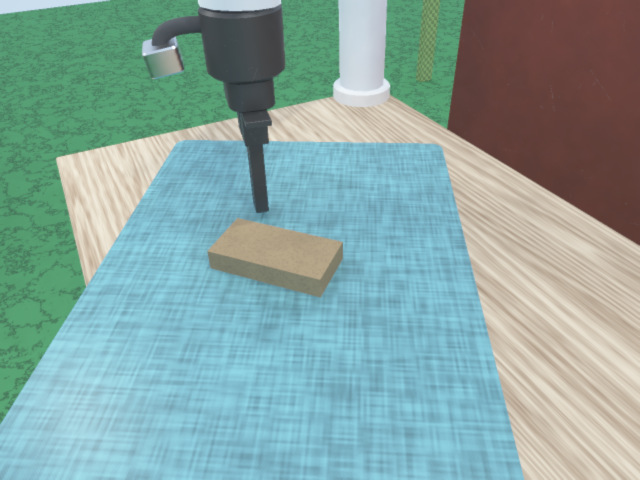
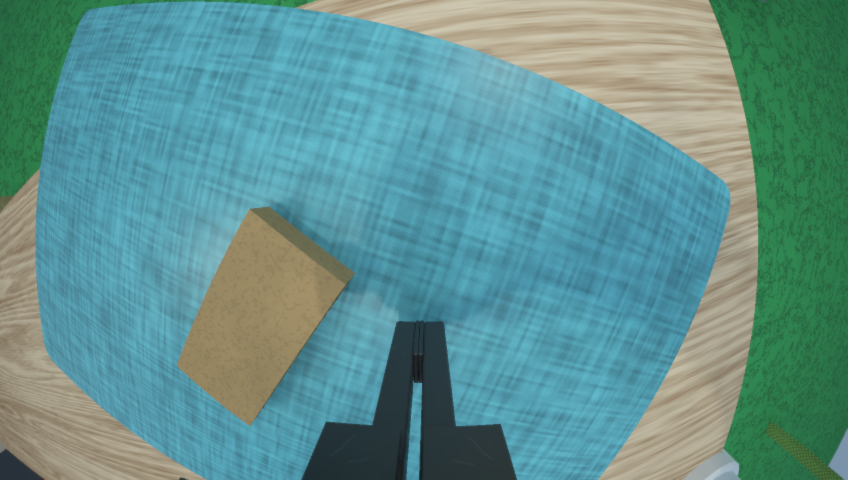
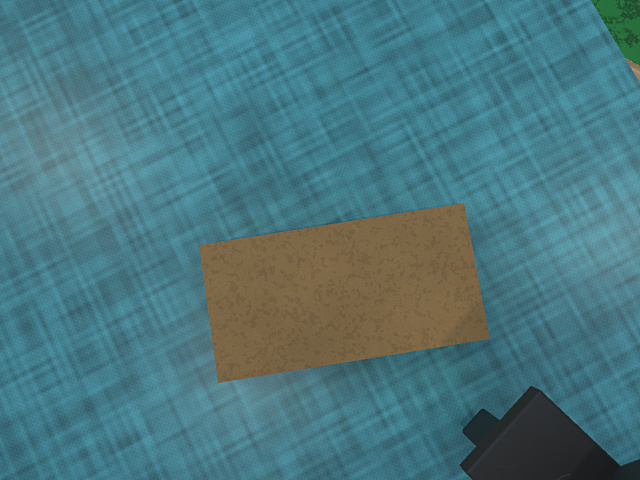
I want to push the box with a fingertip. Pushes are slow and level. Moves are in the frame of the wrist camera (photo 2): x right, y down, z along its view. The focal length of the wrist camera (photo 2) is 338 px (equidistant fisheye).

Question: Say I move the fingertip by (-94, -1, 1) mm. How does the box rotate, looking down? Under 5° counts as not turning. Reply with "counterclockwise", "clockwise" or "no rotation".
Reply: counterclockwise

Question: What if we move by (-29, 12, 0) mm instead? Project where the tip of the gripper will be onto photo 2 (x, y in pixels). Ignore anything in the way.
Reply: (364, 354)

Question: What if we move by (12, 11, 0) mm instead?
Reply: (444, 353)

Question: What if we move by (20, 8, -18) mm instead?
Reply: (464, 360)
